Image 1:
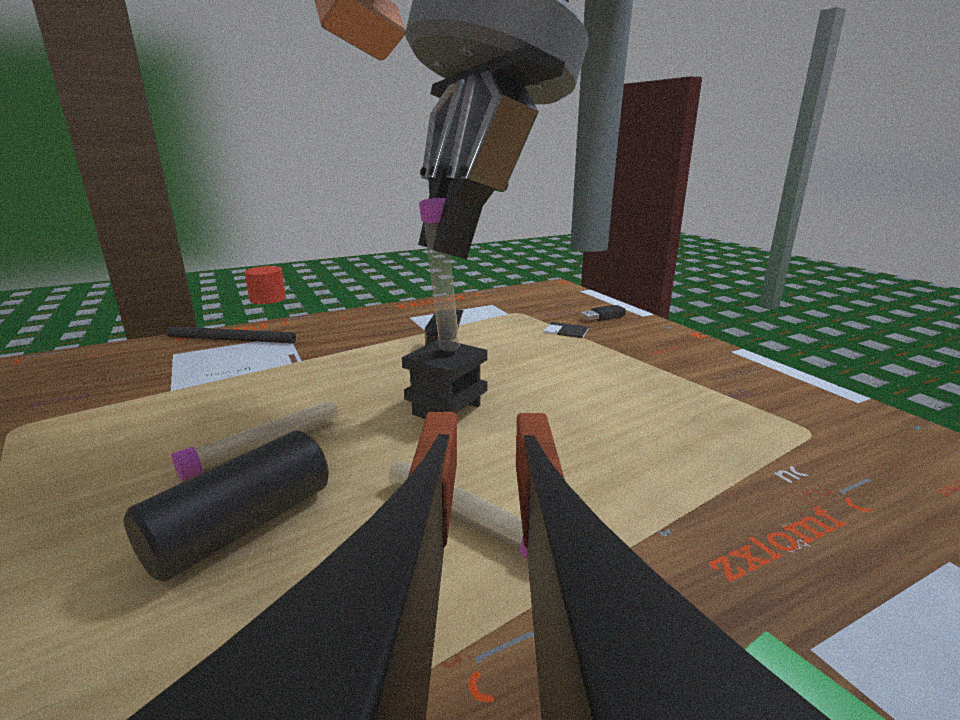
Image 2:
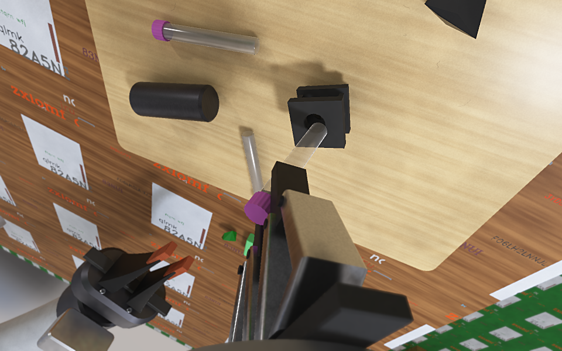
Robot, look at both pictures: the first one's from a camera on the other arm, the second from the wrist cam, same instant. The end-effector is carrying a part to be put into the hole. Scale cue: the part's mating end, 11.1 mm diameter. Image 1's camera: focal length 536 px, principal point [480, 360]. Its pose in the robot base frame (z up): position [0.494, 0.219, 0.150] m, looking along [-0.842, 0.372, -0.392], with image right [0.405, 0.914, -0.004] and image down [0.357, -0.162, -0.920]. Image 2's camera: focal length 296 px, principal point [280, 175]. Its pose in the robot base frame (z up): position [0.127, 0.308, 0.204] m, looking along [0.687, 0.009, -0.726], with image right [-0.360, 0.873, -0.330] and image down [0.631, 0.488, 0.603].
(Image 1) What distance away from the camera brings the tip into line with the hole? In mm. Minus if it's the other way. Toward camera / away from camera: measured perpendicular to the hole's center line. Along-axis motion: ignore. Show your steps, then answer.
Image 1: tip at [449, 347], hole at [441, 353]
Image 2: tip at [319, 129], hole at [314, 123]
Let g be the gap along the axis, d the offset away from image 1's camera, and s the offset to the right in image 1
s ≈ 4.5 mm
In image 1 it looks 3.3 mm out along the axis: 0.93 g + 0.38 d = 3.3
In image 2 it looks 1.7 mm out along the axis: 0.53 g - 0.79 d + 0.32 s = 1.7
Solving: g = 2.9 mm, d = 1.6 mm
=> -1.6

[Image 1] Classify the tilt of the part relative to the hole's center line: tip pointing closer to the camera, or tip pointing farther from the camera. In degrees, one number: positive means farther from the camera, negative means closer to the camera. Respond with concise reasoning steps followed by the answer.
If it were straight, the part would be seen about 68° from end-on
It's seen about 62° from end-on
Its tail end leans 68 - 62 = 6° closer to the camera, so its tip points farther from the camera
=> 6
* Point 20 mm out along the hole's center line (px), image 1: [440, 319]
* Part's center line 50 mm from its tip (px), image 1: [440, 262]
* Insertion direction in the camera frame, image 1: [0.00, 0.92, 0.39]
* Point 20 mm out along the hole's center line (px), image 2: [306, 139]
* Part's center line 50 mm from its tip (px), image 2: [285, 175]
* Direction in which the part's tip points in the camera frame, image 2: [0.45, -0.59, 0.67]
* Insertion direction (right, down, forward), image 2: [0.33, -0.60, 0.73]
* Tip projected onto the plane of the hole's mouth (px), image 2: [320, 127]
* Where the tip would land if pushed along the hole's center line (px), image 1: [449, 352]

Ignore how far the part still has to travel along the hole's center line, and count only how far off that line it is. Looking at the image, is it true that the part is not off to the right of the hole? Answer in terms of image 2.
No
